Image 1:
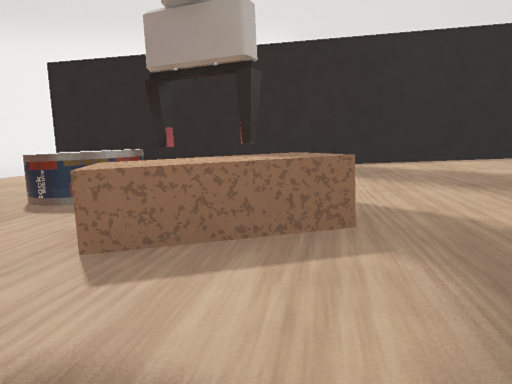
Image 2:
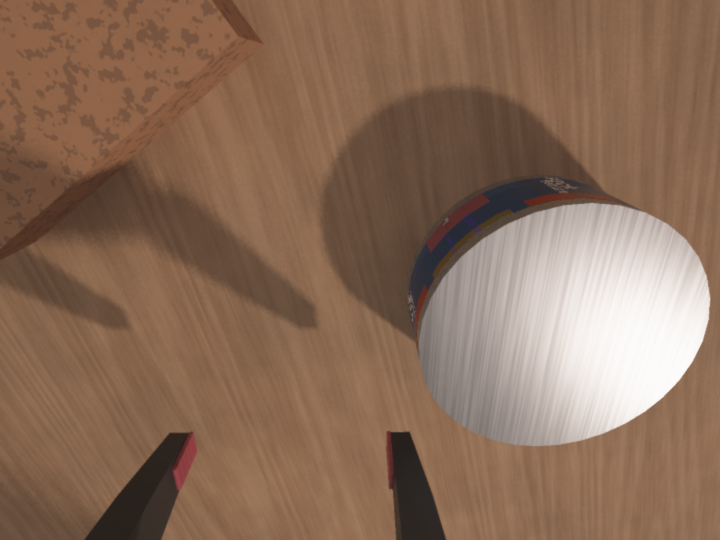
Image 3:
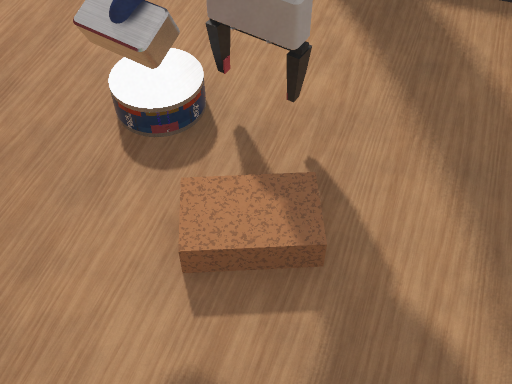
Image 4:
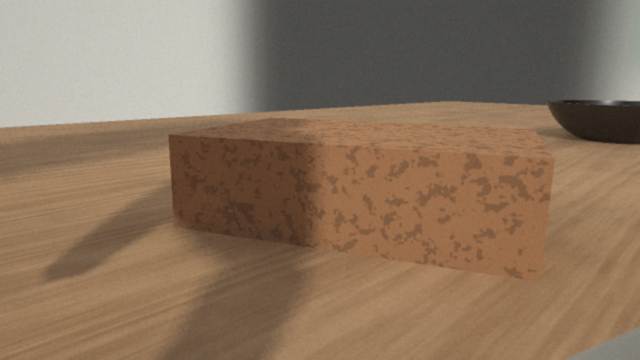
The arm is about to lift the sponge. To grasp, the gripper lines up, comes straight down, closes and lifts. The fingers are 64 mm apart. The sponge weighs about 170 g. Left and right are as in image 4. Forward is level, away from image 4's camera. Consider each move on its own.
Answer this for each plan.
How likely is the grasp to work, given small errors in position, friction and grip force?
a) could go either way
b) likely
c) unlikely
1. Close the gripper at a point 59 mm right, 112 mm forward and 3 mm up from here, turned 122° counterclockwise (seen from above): c
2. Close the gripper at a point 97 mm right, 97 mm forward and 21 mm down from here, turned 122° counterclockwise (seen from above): c
